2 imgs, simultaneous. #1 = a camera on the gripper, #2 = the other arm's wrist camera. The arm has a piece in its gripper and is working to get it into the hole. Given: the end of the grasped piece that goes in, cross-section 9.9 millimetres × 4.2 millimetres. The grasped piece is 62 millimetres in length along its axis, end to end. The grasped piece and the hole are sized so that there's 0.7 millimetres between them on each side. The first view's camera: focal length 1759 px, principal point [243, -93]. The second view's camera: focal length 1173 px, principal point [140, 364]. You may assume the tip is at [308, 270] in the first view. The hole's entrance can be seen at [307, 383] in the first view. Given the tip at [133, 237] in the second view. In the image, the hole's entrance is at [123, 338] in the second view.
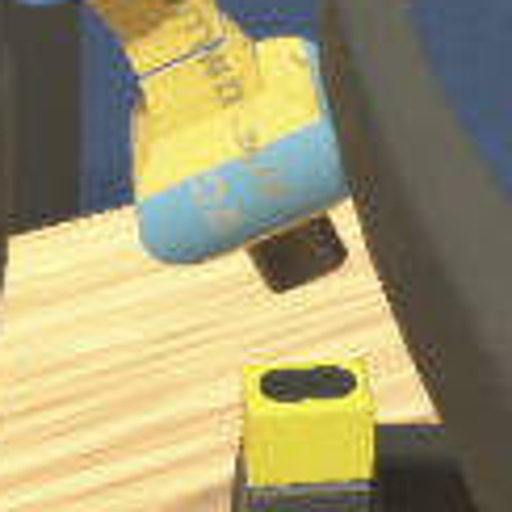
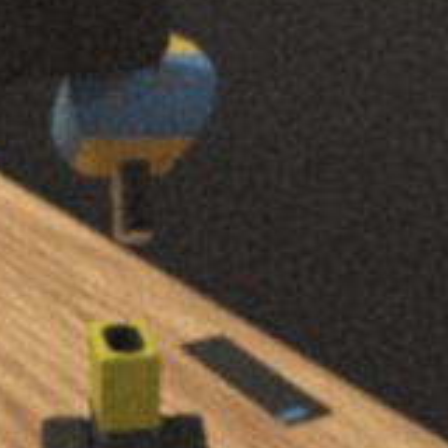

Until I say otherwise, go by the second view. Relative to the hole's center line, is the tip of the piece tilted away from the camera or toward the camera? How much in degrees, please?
25° toward
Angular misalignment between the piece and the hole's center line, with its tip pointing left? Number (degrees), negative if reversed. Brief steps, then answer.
Tip at [133, 237]
20 mm back along its center line: [128, 89]
If it were straight, that would be at [133, 87]
The difference has a component of 4.4 px left
At about 7.62 px/mm, that's 4.4 / 7.62 = 0.6 mm
Its rear end leans asin(0.6 / 20) = 2° that way, so its tip points right
Final answer: -2
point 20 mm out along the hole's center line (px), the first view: [312, 239]
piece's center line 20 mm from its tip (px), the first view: [230, 132]
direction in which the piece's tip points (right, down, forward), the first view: [0.42, 0.81, 0.42]
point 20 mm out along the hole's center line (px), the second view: [122, 198]
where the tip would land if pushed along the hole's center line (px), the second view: [134, 337]
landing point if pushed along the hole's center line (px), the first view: [304, 374]
